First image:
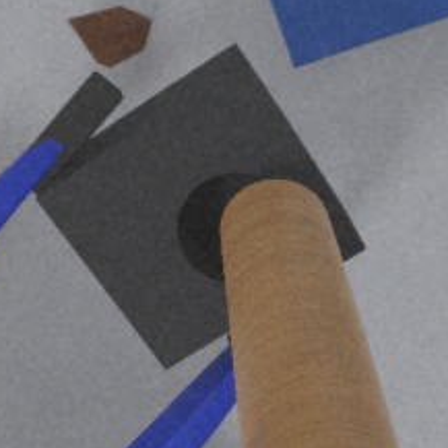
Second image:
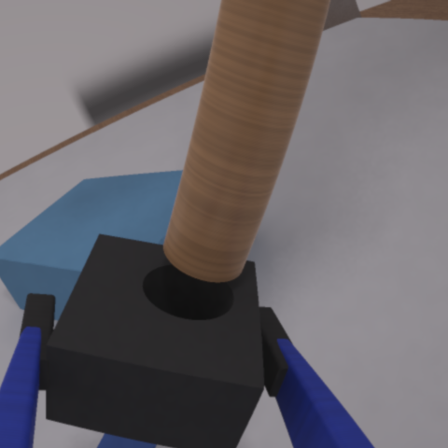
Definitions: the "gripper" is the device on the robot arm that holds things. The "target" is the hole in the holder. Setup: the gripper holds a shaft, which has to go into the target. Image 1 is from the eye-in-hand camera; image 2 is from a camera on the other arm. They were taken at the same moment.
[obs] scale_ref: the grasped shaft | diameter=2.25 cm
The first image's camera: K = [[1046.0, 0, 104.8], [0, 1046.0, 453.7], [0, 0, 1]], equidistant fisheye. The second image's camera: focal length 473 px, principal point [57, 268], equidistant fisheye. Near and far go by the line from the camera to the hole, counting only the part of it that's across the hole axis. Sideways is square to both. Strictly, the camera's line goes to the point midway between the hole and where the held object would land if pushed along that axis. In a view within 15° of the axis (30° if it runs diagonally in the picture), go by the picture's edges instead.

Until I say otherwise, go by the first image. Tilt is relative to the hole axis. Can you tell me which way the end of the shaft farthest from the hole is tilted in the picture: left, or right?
Left
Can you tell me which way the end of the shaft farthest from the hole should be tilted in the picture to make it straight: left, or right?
Right
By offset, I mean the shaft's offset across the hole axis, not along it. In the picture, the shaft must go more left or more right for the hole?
More left
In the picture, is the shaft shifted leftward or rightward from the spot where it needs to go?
It's shifted rightward.
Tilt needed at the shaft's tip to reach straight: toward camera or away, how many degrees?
Away, 6°
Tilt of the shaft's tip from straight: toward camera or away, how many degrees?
Toward, 6°
